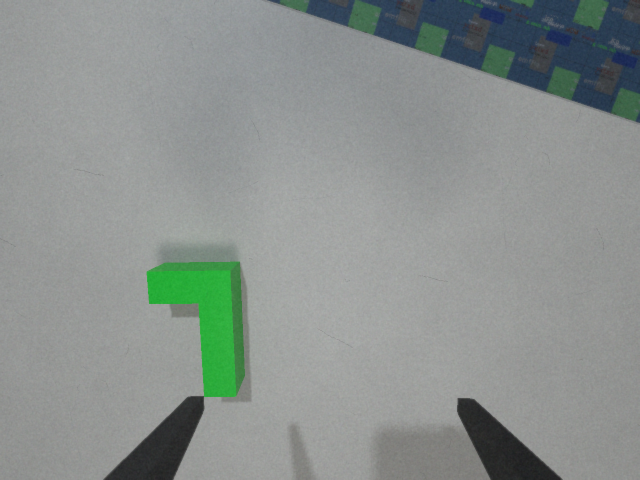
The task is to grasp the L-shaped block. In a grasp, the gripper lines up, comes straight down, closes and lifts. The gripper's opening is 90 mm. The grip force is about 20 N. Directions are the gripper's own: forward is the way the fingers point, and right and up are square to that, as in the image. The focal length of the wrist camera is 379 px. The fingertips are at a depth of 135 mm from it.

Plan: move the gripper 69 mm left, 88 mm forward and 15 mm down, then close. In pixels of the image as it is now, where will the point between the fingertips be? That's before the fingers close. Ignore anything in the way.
(211, 342)

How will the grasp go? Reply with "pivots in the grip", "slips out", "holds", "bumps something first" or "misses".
misses

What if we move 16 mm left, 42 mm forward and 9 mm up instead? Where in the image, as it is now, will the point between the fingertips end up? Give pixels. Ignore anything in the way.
(293, 332)

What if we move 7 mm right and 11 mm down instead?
(350, 431)

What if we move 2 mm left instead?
(324, 403)
